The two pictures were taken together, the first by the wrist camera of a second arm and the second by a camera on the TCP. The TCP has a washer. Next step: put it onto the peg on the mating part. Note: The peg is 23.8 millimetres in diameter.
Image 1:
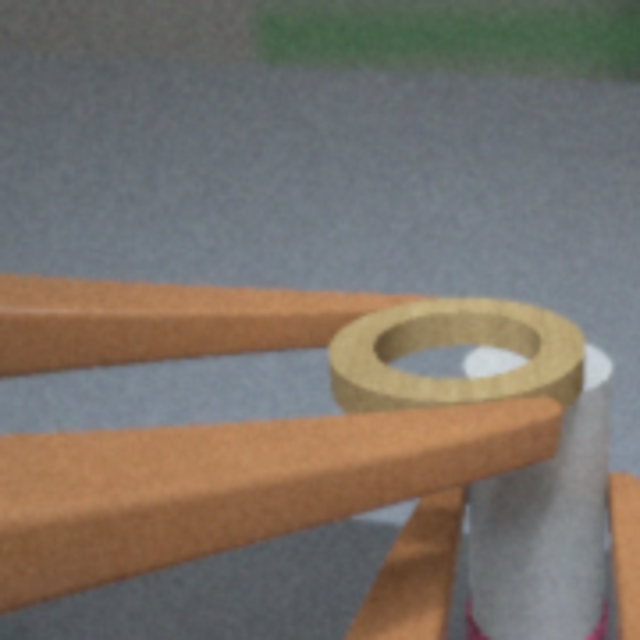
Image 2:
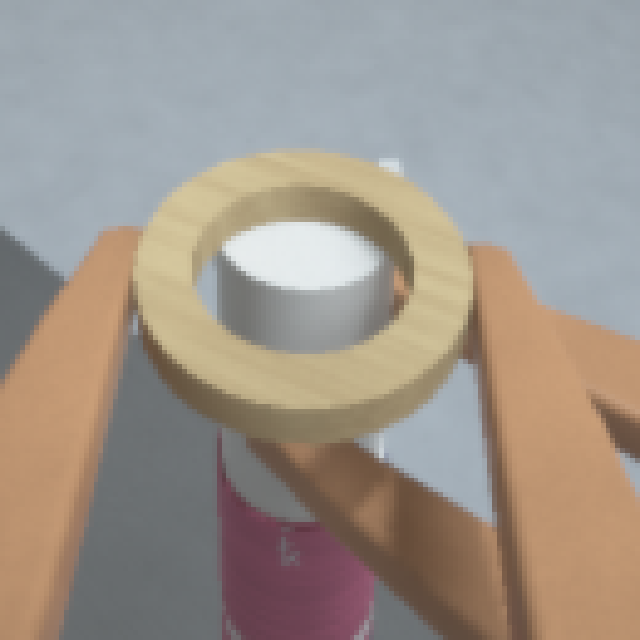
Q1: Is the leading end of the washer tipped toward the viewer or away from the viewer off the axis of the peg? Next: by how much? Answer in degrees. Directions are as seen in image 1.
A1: 0°
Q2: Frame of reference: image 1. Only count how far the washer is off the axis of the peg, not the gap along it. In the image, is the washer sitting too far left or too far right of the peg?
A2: Left
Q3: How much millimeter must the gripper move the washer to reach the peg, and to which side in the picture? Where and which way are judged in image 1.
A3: 13 mm to the right
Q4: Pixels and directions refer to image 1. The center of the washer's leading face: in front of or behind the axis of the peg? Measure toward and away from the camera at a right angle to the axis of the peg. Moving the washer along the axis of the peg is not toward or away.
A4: in front
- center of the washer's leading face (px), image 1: [459, 378]
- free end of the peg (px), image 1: [537, 364]
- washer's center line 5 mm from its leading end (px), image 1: [458, 348]
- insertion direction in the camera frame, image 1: [0.01, 0.95, 0.32]
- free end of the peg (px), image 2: [306, 218]
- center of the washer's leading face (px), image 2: [301, 299]
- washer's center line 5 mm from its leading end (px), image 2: [302, 269]
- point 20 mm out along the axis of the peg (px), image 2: [309, 96]
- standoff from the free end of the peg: 0 mm
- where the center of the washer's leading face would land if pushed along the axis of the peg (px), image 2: [301, 300]
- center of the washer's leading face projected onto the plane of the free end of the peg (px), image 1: [459, 379]
